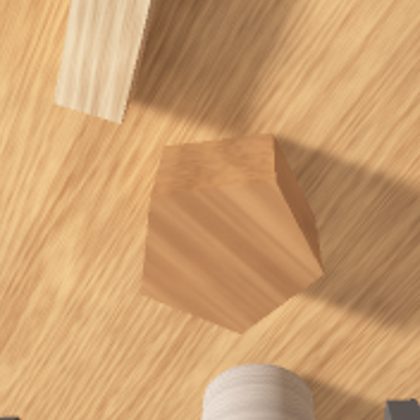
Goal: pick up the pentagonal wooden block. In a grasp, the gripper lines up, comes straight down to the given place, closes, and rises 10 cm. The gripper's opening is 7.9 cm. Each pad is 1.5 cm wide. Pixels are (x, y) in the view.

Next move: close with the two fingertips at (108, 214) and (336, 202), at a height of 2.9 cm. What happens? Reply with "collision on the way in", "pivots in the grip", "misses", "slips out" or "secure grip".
secure grip
